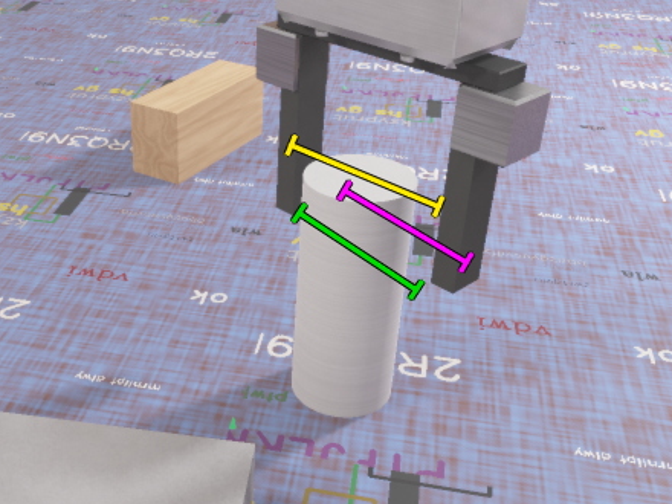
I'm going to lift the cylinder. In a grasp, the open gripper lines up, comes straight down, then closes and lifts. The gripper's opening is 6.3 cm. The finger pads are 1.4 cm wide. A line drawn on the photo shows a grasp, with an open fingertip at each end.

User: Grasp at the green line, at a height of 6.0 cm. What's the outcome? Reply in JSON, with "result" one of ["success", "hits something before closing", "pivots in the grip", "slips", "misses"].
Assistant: {"result": "success"}
